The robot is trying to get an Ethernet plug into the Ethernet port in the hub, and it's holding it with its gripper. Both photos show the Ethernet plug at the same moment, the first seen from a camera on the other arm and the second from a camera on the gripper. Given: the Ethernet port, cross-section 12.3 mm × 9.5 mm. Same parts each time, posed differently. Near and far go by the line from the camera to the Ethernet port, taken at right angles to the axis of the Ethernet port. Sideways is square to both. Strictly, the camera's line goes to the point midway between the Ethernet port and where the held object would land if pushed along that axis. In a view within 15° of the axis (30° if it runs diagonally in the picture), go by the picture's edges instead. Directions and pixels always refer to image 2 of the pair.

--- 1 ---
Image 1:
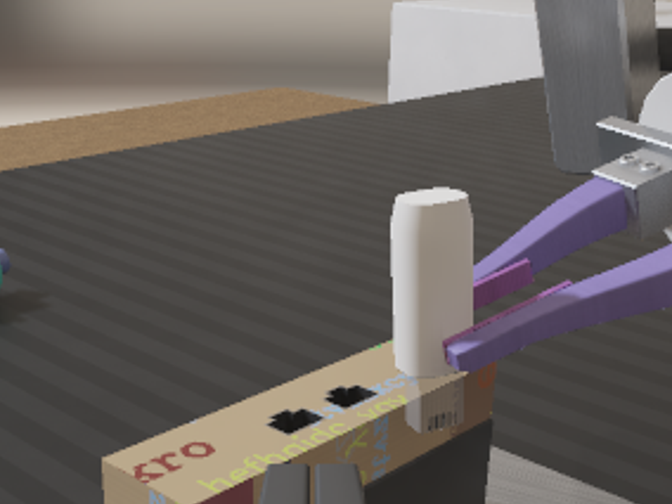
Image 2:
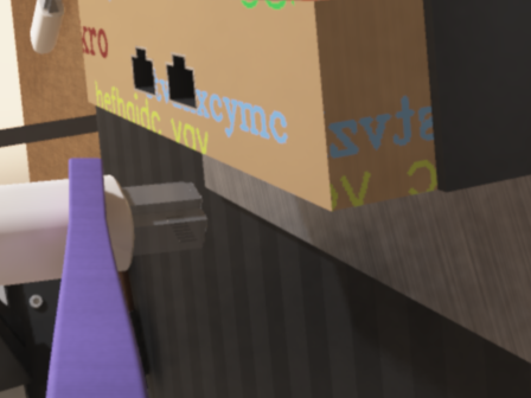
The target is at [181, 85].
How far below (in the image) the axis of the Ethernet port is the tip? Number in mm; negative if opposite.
24
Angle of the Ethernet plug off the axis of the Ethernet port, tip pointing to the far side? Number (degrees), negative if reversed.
-1
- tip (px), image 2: [194, 213]

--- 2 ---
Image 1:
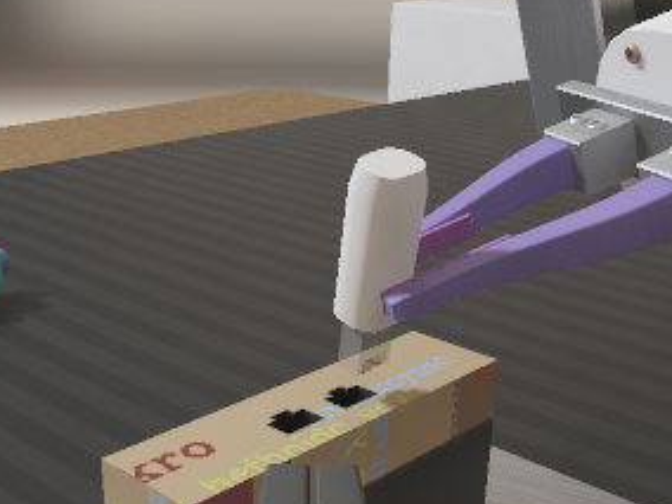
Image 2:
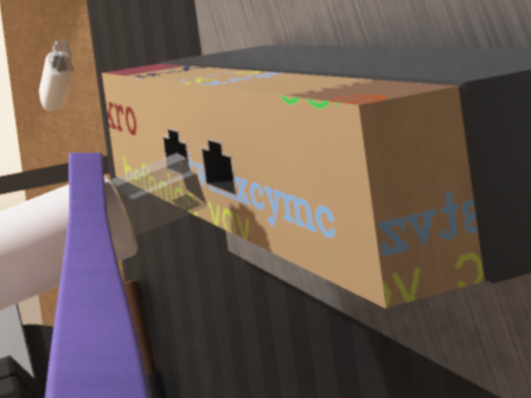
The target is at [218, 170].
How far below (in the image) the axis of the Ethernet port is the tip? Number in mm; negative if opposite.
1
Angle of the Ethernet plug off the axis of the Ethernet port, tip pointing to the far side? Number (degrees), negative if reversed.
-10
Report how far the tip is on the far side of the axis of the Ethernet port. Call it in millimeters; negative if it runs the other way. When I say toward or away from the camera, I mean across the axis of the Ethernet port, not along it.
-4
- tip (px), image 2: [191, 182]

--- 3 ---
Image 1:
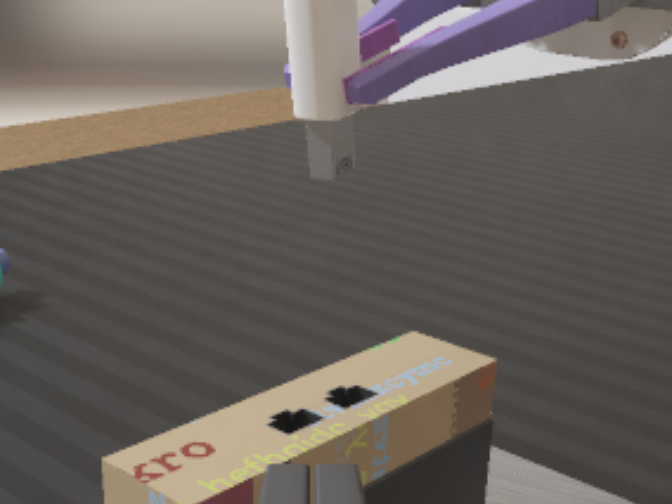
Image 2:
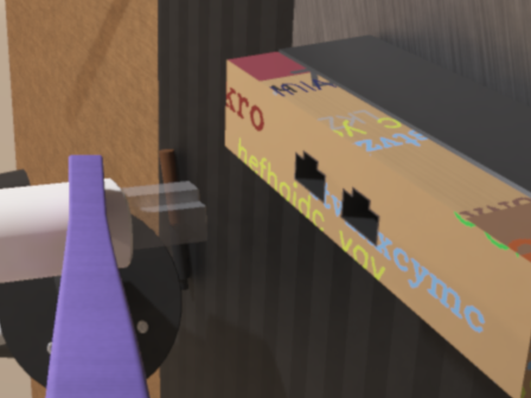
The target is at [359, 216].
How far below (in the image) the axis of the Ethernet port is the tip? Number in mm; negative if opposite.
-8
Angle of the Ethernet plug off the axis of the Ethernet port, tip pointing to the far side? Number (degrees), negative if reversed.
-3
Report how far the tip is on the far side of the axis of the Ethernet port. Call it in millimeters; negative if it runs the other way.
-24
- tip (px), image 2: [195, 212]

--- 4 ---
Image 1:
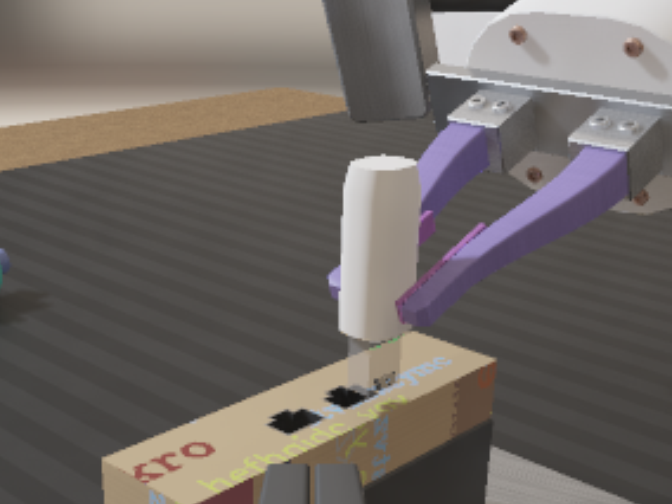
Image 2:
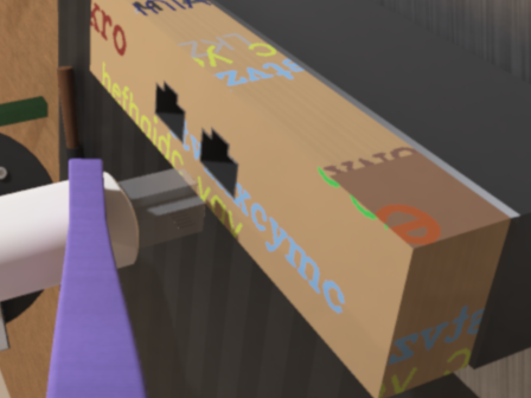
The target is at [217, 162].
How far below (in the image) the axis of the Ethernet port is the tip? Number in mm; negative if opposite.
5
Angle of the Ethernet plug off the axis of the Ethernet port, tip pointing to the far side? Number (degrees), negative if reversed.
0
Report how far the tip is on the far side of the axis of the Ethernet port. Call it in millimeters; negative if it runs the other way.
5
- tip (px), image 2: [189, 198]
